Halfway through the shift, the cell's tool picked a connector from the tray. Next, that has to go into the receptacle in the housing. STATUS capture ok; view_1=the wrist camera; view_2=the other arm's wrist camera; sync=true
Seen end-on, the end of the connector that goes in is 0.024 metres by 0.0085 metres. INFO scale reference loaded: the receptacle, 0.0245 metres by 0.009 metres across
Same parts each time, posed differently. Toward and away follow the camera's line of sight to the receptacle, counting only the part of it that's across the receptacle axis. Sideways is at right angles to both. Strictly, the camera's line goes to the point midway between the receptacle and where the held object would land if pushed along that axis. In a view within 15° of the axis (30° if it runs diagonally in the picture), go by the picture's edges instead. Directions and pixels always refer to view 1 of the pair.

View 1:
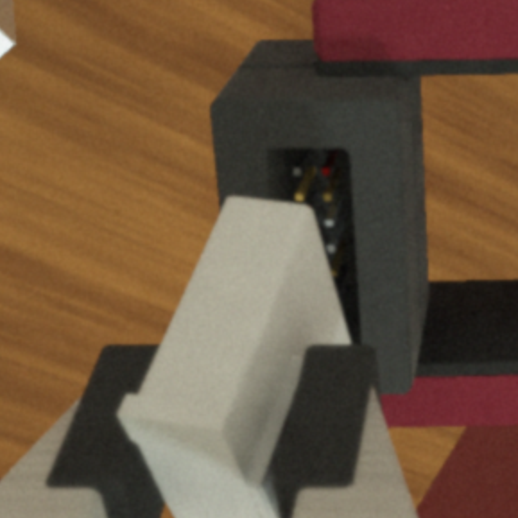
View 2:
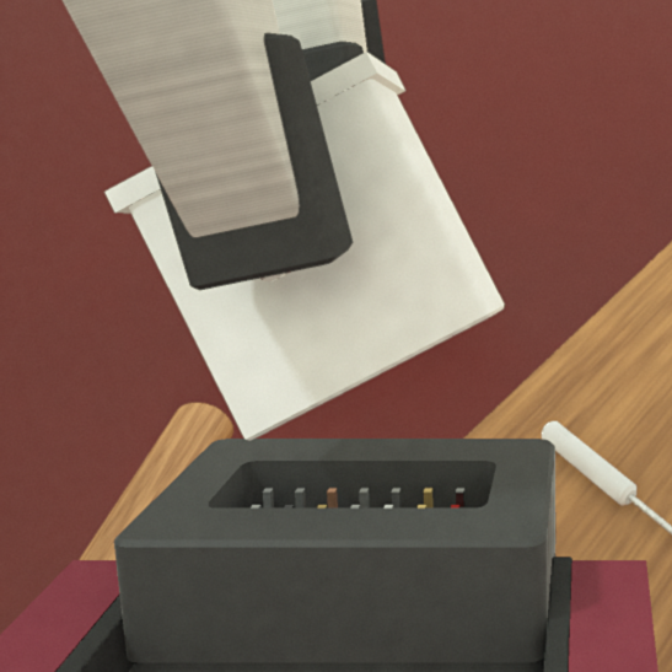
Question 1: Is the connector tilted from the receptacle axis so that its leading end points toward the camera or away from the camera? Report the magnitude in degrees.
toward, 30°
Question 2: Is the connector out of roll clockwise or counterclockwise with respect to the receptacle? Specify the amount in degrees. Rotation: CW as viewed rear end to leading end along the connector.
0°
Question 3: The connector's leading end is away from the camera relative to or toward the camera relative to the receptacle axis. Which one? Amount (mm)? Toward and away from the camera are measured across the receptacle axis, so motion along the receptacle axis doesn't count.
toward, 2.3 mm
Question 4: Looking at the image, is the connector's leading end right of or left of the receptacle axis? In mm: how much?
left, 1.2 mm
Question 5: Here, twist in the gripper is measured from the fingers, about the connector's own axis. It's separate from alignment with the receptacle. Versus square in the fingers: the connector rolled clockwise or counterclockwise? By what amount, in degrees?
counterclockwise, 3°
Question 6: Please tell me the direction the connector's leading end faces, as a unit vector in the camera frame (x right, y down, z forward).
[0.19, -0.75, 0.63]

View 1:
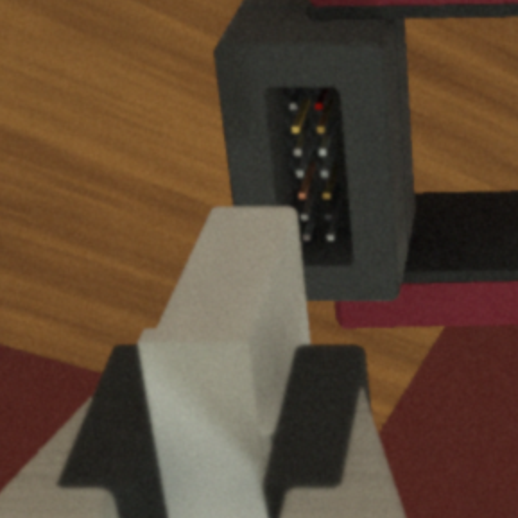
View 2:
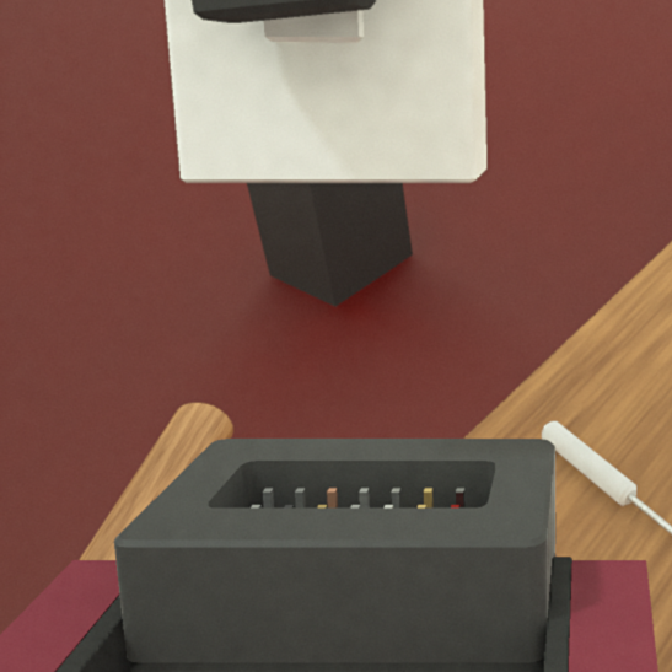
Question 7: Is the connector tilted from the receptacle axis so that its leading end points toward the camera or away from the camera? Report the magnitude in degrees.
0°
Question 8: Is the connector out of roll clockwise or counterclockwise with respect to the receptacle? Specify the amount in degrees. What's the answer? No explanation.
0°
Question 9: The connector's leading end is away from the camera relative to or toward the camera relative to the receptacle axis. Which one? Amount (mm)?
away, 0.1 mm
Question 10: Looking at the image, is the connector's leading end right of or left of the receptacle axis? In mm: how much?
left, 0.1 mm
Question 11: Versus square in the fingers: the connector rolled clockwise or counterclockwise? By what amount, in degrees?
0°
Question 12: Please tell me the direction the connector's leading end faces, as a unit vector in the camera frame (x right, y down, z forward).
[0.00, -0.47, 0.88]

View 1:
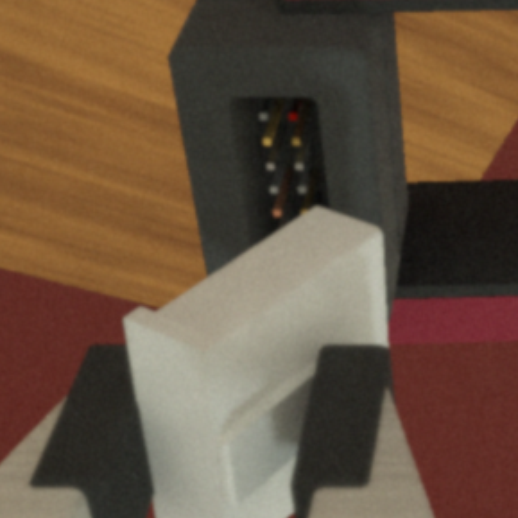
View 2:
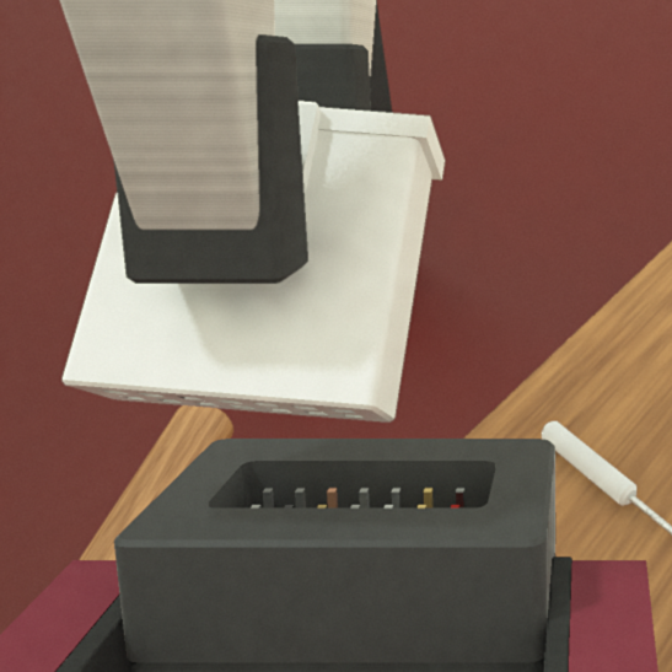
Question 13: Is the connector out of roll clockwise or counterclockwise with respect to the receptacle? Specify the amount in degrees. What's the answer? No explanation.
0°
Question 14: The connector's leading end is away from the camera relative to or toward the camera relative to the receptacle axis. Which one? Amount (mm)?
away, 4.6 mm
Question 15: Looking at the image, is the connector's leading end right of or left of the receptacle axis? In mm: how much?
right, 9.7 mm
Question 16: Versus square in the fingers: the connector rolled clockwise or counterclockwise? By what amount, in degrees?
clockwise, 1°
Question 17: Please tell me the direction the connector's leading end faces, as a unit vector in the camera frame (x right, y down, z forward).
[0.51, -0.41, 0.76]

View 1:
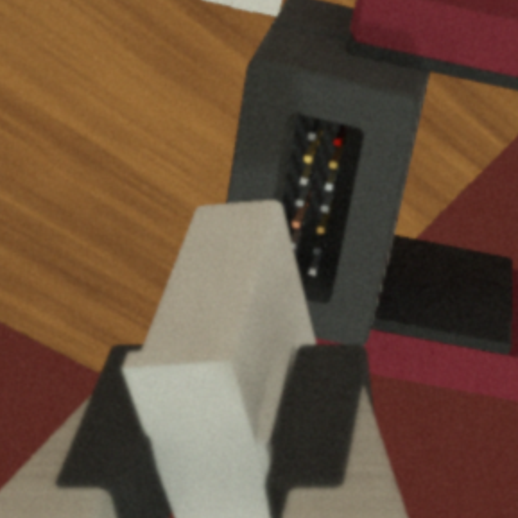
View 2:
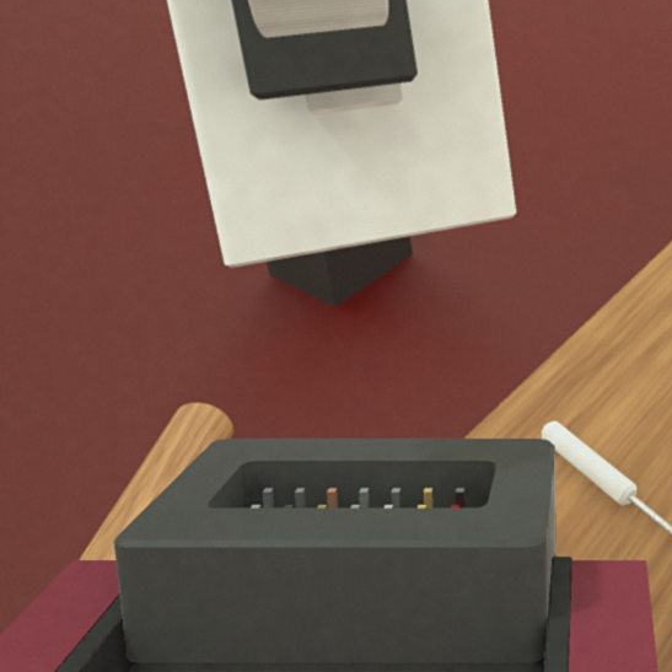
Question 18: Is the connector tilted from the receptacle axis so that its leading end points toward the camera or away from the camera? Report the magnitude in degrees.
toward, 6°
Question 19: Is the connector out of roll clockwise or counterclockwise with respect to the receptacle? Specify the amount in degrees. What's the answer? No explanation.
counterclockwise, 19°
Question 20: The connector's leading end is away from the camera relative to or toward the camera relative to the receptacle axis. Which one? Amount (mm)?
toward, 2.1 mm
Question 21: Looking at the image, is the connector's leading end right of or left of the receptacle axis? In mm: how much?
left, 1.3 mm
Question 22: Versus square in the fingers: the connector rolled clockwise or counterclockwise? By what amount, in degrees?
counterclockwise, 5°
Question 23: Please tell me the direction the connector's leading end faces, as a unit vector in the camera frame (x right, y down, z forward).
[0.00, -0.56, 0.83]

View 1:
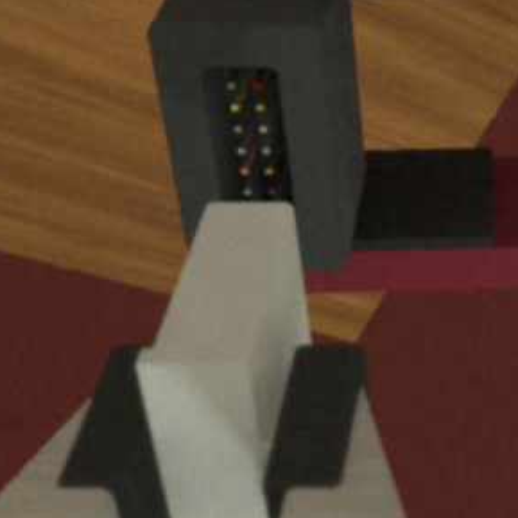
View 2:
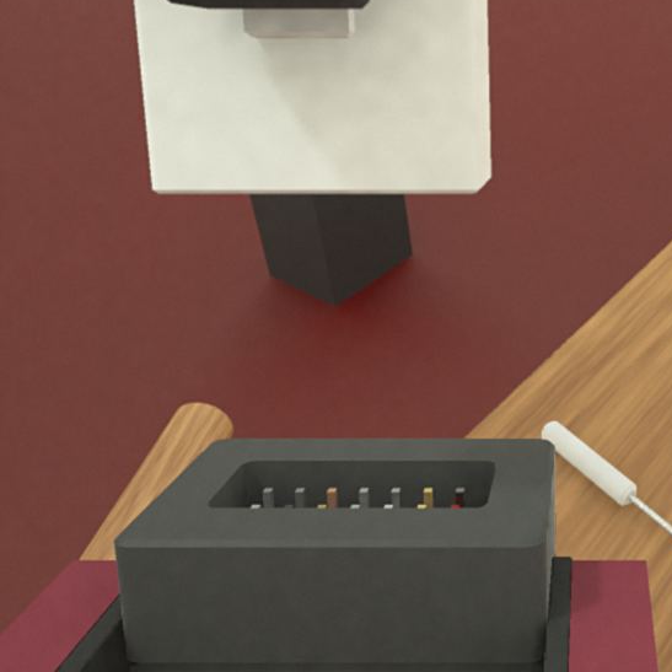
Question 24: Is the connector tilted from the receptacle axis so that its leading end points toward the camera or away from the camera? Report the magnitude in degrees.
0°
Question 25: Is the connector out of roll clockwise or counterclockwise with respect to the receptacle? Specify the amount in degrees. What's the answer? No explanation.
0°
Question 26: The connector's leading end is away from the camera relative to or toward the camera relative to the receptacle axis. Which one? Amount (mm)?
toward, 3.4 mm
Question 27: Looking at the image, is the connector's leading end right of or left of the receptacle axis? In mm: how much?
right, 5.9 mm
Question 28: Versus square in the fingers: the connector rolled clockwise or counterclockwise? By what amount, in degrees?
0°
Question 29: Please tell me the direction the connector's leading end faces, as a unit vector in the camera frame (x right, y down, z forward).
[0.00, -0.56, 0.83]

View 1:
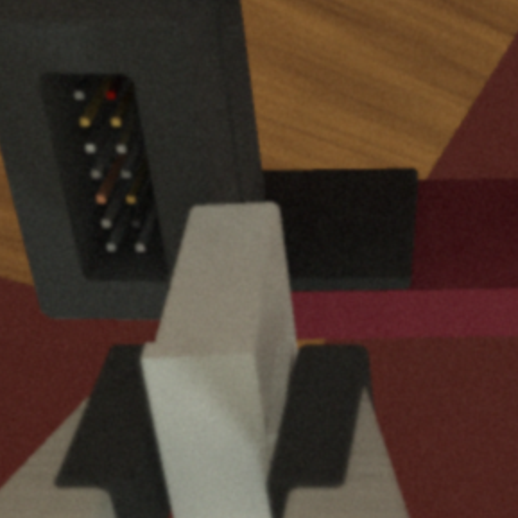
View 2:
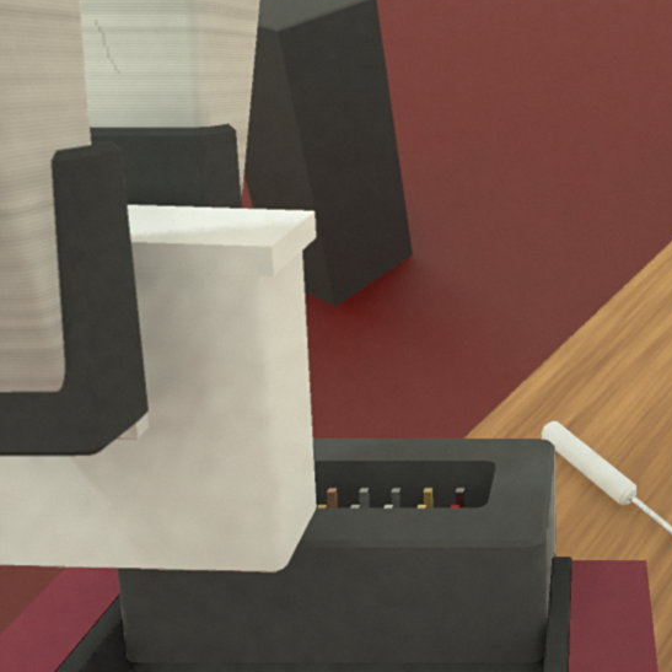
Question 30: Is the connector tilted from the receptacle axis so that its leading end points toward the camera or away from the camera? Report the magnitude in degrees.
away, 4°
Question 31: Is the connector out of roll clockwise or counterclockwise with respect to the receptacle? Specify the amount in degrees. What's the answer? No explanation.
counterclockwise, 1°
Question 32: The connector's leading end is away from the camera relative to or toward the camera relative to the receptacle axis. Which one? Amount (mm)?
away, 6.2 mm
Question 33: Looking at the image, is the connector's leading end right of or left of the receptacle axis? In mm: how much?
right, 17.1 mm
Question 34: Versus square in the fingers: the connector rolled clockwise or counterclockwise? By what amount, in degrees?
0°
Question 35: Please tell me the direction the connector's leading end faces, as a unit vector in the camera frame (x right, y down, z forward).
[-0.08, -0.52, 0.85]
